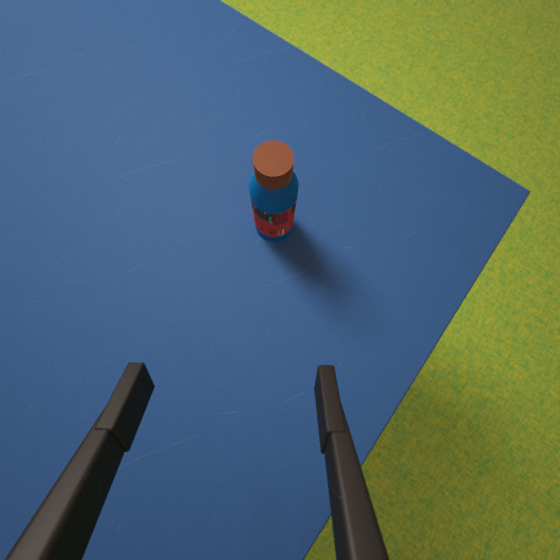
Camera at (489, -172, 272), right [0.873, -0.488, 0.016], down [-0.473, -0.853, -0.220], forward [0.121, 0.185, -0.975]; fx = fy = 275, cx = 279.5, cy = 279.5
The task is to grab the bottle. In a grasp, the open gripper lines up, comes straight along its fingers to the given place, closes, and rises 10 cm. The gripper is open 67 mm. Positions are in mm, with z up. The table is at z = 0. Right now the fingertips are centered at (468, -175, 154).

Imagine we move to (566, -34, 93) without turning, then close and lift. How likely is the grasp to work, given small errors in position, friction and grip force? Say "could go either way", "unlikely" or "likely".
could go either way

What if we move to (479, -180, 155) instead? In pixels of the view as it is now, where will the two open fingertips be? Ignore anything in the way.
(179, 371) and (346, 374)

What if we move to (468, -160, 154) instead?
(135, 340) and (296, 343)

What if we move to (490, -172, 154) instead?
(198, 341) and (358, 343)

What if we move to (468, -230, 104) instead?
(231, 457) and (354, 458)

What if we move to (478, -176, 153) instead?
(174, 363) and (336, 365)

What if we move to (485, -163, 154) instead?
(177, 327) and (336, 330)

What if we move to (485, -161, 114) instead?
(200, 328) and (319, 330)
